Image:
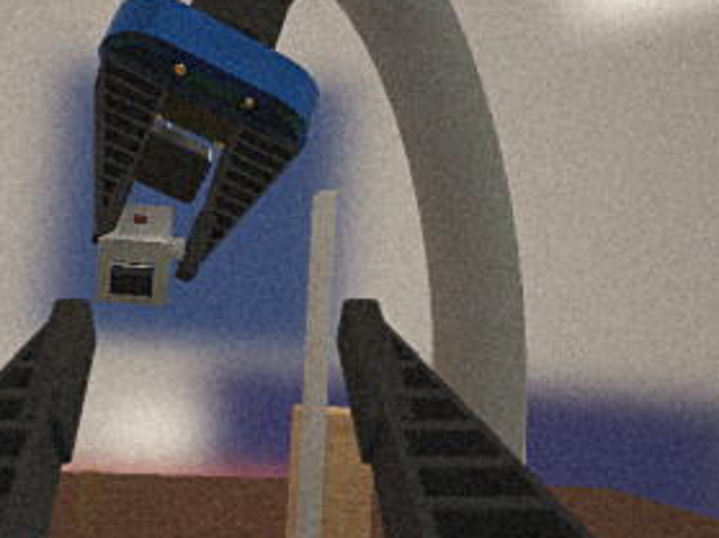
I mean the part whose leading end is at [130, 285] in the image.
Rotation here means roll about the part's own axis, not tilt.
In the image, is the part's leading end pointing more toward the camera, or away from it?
Toward
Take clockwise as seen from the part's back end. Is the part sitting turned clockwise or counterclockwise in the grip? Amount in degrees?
Clockwise, 19.7°
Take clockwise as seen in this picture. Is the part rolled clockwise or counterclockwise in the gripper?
Counterclockwise
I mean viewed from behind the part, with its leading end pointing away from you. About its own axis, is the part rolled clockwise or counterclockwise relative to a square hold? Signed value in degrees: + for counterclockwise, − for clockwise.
-19.7
